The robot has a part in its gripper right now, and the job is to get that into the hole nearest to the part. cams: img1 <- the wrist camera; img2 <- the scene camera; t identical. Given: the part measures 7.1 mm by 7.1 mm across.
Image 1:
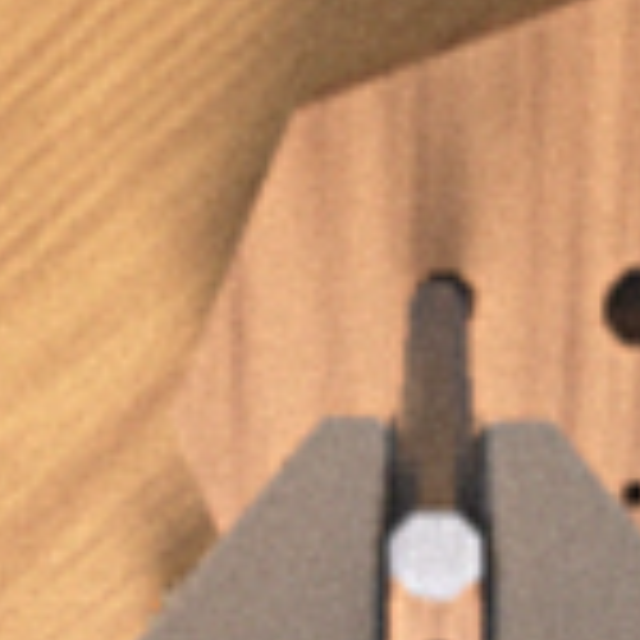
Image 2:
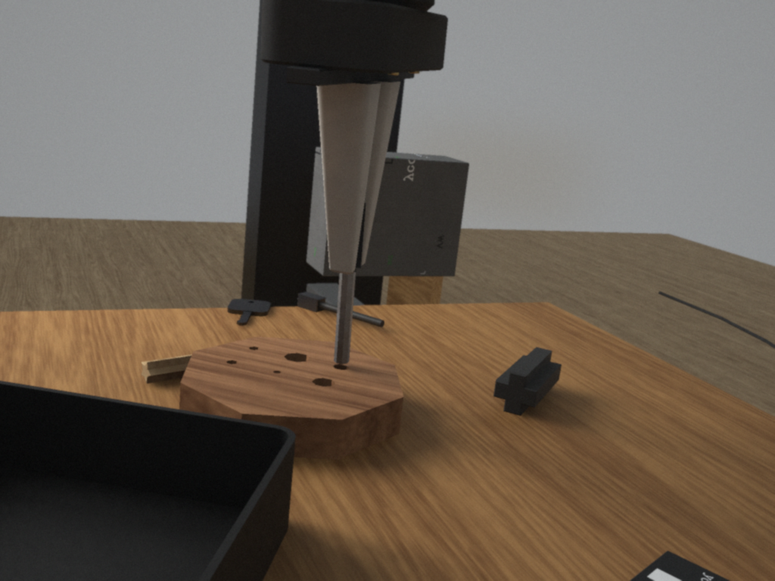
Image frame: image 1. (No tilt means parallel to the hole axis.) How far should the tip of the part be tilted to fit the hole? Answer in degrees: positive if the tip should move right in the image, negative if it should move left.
+3°

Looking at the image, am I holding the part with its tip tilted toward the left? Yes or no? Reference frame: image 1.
Yes
